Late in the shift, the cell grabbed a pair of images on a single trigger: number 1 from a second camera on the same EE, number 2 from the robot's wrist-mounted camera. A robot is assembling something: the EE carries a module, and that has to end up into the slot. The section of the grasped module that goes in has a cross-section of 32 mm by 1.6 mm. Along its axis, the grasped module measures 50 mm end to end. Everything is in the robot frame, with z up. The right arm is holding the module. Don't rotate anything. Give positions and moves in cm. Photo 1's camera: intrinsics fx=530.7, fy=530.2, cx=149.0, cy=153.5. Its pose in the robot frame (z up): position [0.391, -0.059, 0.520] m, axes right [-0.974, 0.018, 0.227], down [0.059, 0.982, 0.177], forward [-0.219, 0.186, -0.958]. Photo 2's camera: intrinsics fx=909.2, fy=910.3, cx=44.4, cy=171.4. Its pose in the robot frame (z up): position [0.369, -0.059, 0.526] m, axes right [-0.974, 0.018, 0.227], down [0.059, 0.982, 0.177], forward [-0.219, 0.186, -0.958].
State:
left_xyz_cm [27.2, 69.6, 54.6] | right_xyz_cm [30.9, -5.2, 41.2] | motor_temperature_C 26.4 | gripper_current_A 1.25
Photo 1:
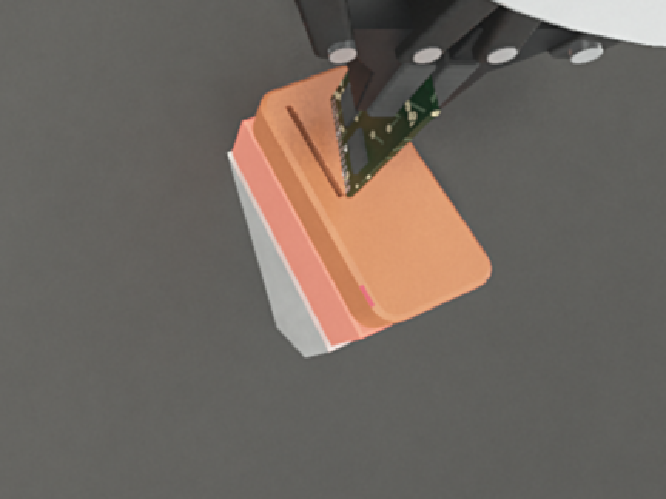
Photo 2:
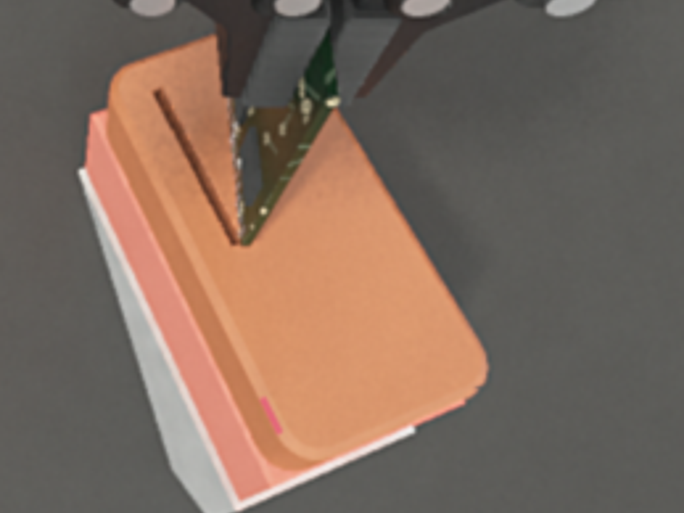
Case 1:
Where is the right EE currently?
[30.9, -5.2, 41.2]
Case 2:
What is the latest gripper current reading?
1.25 A
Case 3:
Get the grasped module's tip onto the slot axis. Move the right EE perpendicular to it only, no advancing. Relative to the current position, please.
[0.6, -0.1, -0.2]
